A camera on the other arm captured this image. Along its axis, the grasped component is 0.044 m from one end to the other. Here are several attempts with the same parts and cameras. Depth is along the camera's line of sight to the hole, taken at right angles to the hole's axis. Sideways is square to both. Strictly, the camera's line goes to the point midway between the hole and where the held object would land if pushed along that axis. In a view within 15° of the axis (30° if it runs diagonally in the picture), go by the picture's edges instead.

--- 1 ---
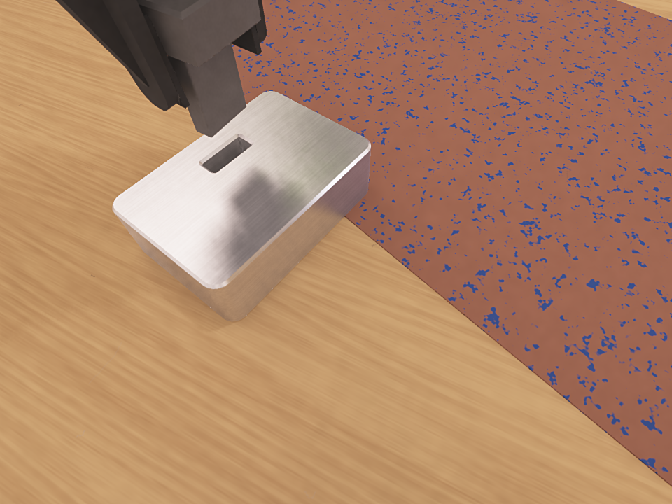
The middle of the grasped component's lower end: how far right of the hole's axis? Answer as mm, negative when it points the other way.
2.1
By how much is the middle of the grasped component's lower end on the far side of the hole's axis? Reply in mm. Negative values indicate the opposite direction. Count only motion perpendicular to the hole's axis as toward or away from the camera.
-2.9
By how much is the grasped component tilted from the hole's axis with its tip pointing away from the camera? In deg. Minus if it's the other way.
0
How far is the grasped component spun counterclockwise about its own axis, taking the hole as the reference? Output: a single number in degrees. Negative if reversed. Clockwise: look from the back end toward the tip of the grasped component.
7
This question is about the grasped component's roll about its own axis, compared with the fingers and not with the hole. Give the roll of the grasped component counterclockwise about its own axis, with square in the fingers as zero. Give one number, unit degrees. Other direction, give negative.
7

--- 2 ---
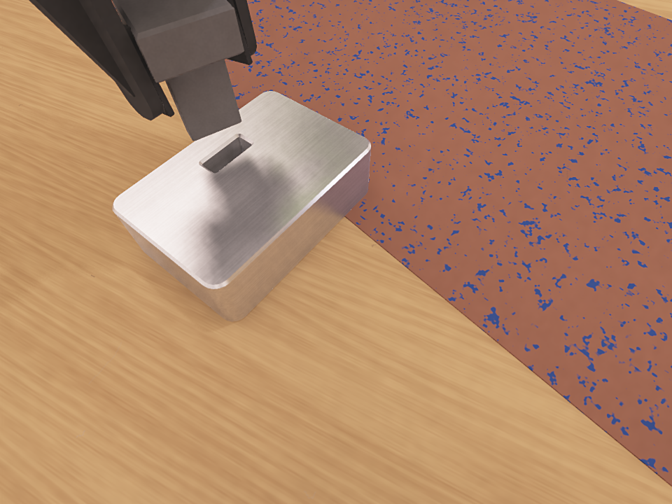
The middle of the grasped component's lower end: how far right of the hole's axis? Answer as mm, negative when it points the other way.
-1.2
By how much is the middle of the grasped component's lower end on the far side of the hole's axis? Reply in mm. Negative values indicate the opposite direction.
2.5
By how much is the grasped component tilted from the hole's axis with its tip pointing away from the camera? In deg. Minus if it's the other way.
0
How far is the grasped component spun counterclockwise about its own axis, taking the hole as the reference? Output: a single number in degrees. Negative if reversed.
-20
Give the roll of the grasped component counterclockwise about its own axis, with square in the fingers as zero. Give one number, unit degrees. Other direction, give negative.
-20

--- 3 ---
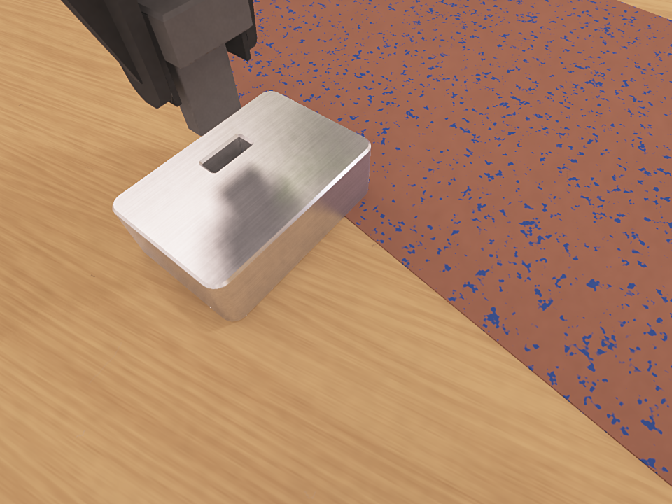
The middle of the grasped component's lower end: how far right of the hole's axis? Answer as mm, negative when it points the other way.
0.0
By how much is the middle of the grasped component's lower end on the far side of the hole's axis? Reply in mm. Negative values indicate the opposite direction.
0.0
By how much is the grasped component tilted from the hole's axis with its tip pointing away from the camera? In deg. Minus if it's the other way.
0
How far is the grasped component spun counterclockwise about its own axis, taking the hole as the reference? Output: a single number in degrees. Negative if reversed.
0
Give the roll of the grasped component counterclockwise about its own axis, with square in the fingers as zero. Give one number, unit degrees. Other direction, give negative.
0

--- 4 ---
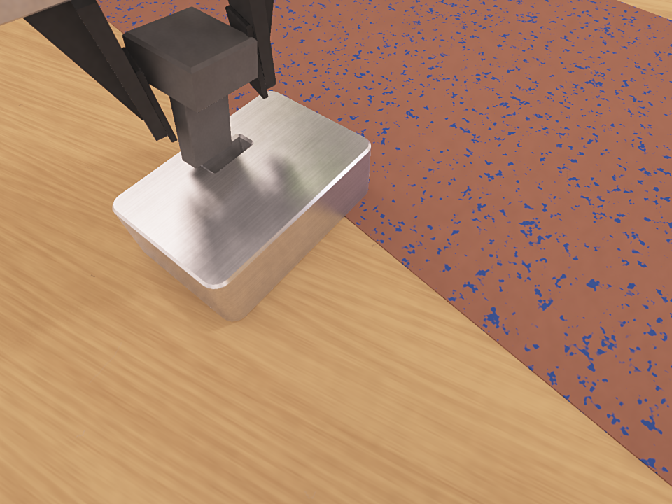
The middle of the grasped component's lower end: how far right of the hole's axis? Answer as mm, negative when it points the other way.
-6.7
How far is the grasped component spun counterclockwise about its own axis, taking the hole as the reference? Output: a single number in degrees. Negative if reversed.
4
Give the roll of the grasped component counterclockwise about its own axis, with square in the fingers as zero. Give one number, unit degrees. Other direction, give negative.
22

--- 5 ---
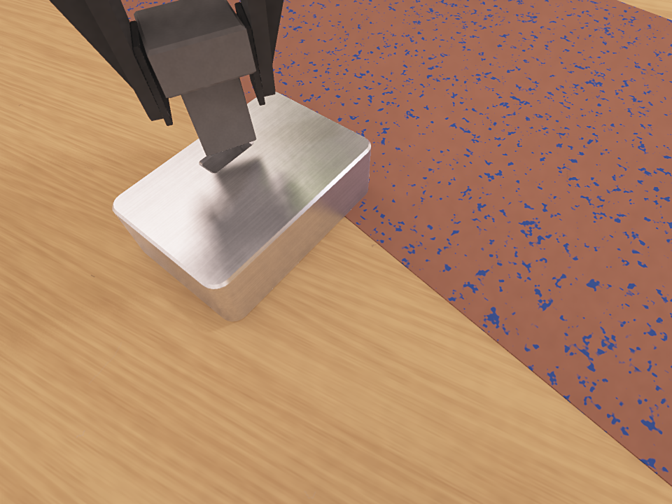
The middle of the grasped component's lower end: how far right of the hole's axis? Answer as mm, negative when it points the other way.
2.1
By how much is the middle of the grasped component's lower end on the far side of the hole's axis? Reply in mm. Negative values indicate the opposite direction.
-3.2
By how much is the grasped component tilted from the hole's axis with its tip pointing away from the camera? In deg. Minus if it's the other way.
-3
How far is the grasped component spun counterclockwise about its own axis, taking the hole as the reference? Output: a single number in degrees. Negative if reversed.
-27
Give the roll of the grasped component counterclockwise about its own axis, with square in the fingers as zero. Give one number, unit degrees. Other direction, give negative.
6

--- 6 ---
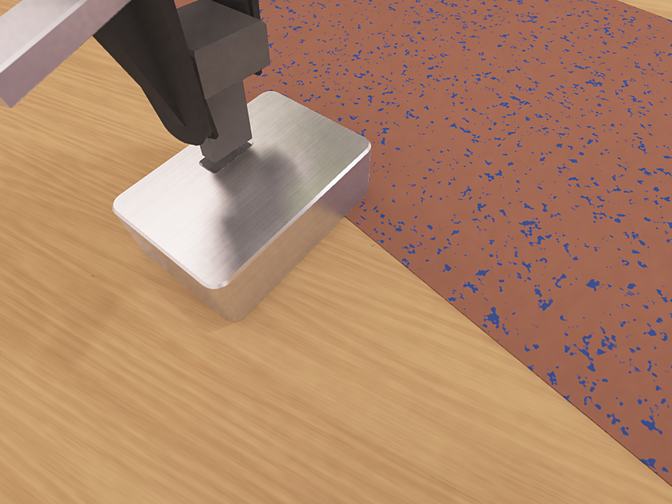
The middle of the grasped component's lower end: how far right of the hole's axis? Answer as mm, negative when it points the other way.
1.1
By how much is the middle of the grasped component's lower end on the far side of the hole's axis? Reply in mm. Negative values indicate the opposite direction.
-2.0
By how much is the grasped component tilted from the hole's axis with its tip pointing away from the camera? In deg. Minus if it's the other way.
-4
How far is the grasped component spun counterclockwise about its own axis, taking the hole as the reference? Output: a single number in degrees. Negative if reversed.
1
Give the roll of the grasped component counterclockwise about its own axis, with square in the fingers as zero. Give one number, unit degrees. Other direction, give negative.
-19

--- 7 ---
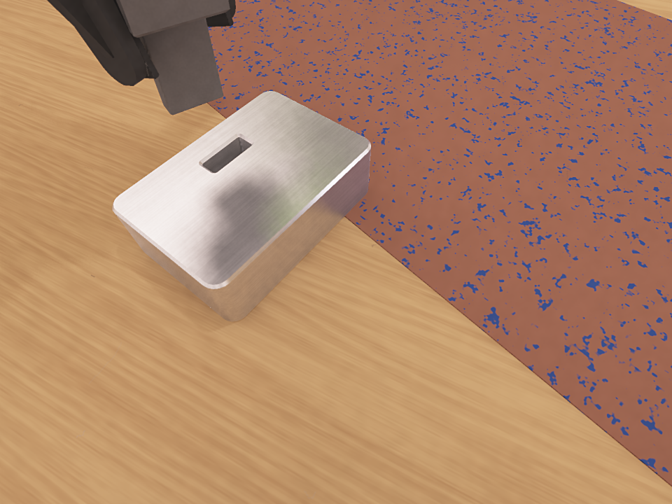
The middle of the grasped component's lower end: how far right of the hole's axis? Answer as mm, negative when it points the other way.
-5.0
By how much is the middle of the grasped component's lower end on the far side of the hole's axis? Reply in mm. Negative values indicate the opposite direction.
3.0
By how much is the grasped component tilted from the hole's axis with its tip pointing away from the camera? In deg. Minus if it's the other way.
-1
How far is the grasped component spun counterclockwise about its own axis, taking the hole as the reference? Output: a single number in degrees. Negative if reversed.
-16
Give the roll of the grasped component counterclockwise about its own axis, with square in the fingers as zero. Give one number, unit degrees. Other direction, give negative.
-25

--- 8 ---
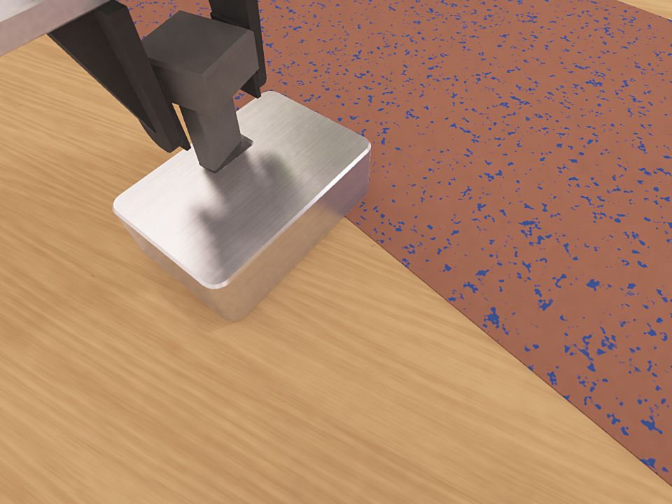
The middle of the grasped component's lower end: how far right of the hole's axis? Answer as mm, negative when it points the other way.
-1.9
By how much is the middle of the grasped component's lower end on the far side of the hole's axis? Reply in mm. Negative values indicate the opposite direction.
0.0
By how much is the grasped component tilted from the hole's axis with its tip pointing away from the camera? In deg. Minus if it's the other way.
1
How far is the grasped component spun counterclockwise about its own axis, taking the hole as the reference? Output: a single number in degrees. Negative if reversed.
15
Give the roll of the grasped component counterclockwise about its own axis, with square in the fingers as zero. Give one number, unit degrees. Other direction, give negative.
15
